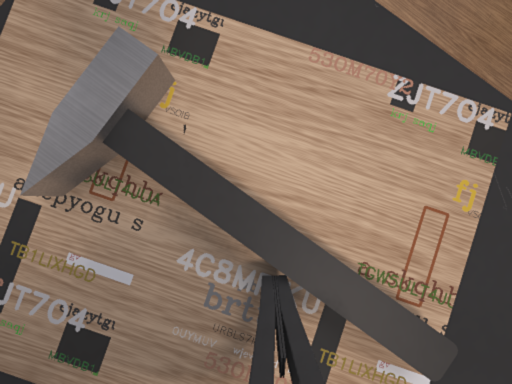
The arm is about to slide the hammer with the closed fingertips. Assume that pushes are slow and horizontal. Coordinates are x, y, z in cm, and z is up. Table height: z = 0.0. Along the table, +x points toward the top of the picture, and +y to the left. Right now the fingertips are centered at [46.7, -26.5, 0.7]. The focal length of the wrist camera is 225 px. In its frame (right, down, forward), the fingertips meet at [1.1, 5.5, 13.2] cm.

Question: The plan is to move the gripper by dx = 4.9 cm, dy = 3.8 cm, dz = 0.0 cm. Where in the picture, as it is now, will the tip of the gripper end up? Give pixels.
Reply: [210, 202]

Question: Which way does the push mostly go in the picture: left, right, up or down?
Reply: up

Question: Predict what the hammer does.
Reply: It slides, and turns counterclockwise by about 10° (seen from above).
